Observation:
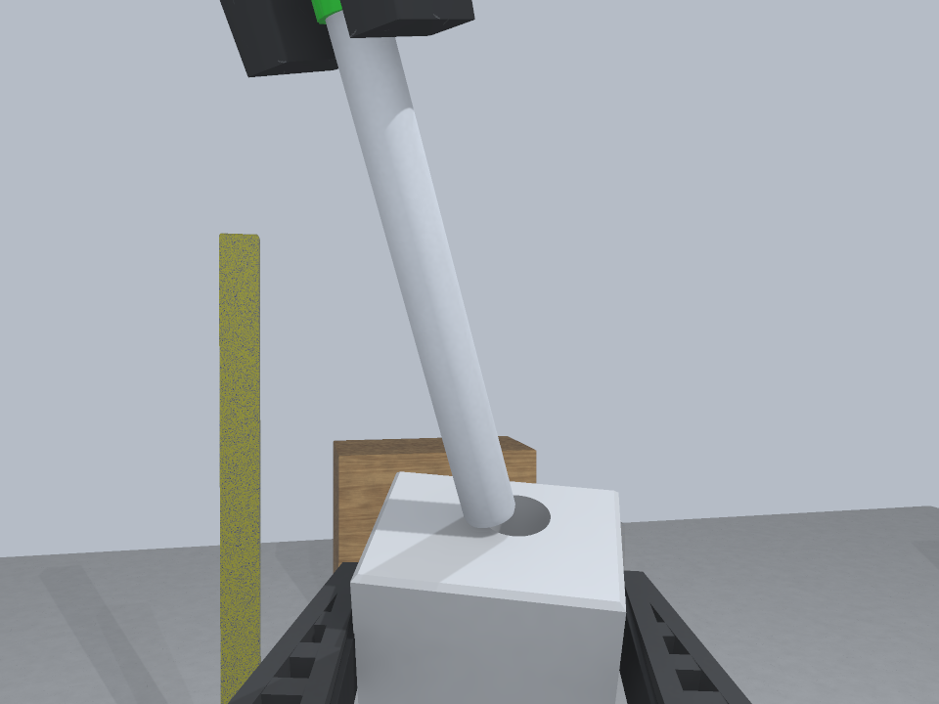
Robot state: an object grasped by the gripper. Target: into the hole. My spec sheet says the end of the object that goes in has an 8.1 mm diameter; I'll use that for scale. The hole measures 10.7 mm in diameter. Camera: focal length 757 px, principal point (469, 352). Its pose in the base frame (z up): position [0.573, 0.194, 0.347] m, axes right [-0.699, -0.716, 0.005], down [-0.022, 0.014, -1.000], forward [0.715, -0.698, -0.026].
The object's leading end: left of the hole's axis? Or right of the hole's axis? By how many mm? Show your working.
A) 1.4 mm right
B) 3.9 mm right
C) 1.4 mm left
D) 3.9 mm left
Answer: Tip at (490, 515), hole at (516, 514)
Gap along the axis ≈ 1.2 mm
Pushed straight in, it lands at (490, 521)
Its miss has a component of 25.2 px left
Scale that way ≈ 6.48 px/mm
Offset = 25.2 / 6.48 = 3.9 mm
Answer: D

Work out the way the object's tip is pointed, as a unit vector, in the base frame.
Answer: [0.00, -0.34, -0.94]

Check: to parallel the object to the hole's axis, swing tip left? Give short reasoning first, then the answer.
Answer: Tip at (490, 515)
50 mm back along its center line: (404, 191)
If it were straight, that would be at (499, 187)
The difference has a component of 99.2 px left
At about 7.61 px/mm, that's 99.2 / 7.61 = 13.0 mm
Its rear end leans asin(13.0 / 50) = 15° that way, so its tip points right
Answer: yes

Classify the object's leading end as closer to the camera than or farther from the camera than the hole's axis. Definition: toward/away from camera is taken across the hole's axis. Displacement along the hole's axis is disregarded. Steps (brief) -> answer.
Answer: Tip at (490, 515), hole at (516, 514)
Gap along the axis ≈ 1.2 mm
Pushed straight in, it lands at (490, 521)
Its miss has a component of 7.9 px closer to the camera
Scale that way ≈ 3.9 px/mm
Offset = 7.9 / 3.9 = 2.0 mm
Answer: closer

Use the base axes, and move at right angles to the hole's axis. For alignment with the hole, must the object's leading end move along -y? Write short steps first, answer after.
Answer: Move right ≈ 3.9 mm, along [-0.74, -0.68, -0.03]
Move farther from the camera ≈ 2.0 mm, along [0.62, -0.69, 0.38]
y: 3.9 × -0.68 + 2.0 × -0.69 = -4.0 mm
Answer: yes

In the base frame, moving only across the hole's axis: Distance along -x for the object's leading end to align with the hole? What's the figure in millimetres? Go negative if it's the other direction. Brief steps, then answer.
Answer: Move right ≈ 3.9 mm, along [-0.74, -0.68, -0.03]
Move farther from the camera ≈ 2.0 mm, along [0.62, -0.69, 0.38]
x: 3.9 × -0.74 + 2.0 × 0.62 = -1.6 mm
Answer: 1.6

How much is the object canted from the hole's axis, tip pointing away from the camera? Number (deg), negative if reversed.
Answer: -7

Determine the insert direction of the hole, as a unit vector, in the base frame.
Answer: [0.28, -0.26, -0.93]

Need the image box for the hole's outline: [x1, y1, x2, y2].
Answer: [481, 495, 550, 536]

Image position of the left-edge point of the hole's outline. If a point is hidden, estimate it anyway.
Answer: (482, 513)

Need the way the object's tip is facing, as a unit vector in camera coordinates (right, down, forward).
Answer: [0.24, 0.93, 0.26]

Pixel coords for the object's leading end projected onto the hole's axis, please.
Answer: (516, 508)
